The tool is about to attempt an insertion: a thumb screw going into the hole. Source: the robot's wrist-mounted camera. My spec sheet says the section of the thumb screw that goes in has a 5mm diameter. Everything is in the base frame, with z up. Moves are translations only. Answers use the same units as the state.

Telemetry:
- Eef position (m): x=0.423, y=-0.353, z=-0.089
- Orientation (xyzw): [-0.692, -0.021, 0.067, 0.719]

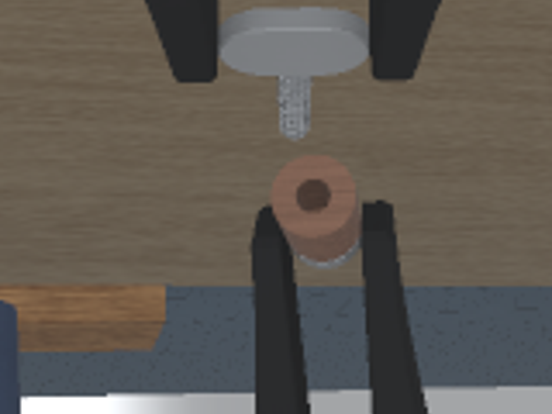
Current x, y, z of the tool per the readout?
x=0.423, y=-0.353, z=-0.089
